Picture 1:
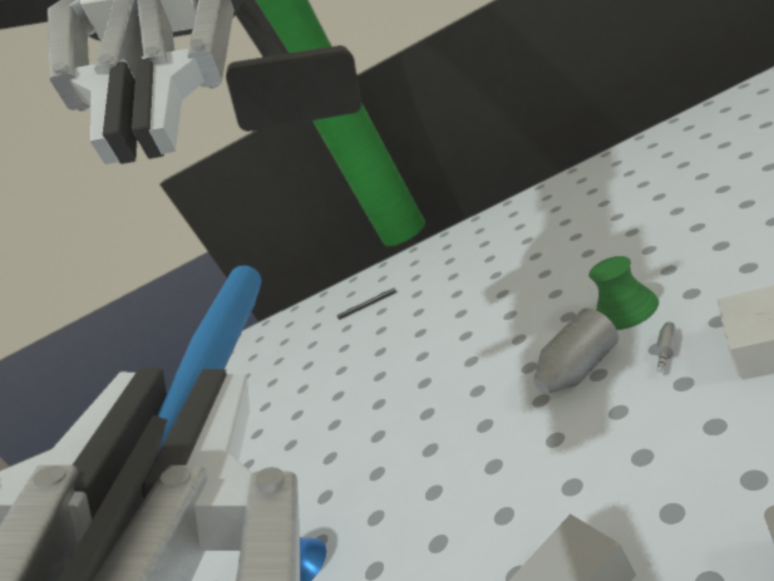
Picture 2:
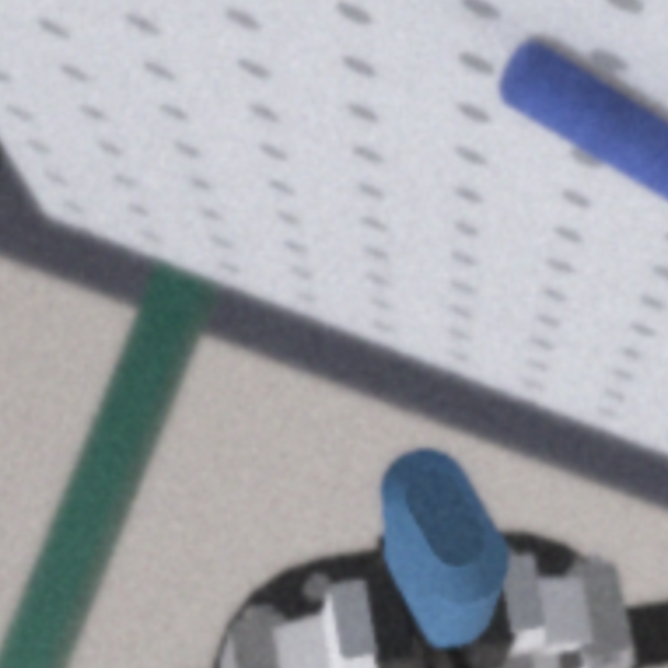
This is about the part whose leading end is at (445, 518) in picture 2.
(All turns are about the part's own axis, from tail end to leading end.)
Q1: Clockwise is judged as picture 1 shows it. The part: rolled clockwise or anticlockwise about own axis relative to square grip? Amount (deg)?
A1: clockwise, 19.5°
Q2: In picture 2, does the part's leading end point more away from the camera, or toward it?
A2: toward
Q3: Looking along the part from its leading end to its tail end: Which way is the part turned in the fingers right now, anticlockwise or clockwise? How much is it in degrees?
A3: anticlockwise, 19.5°
